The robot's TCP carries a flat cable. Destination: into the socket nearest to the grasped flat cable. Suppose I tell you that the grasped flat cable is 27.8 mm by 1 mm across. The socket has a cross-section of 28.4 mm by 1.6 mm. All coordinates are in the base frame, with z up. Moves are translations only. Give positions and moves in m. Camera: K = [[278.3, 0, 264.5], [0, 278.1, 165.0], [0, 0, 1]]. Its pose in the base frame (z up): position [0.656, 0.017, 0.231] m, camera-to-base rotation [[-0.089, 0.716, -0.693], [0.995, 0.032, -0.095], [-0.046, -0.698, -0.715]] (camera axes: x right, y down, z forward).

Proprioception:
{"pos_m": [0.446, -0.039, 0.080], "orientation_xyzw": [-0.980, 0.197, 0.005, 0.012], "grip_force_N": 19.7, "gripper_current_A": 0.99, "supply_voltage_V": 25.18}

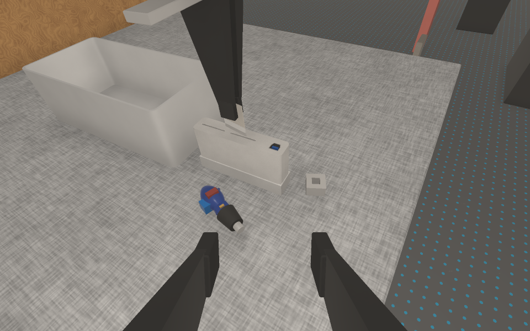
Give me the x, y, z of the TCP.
[0.446, -0.039, 0.080]
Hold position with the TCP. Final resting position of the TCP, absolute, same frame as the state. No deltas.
[0.446, -0.039, 0.080]
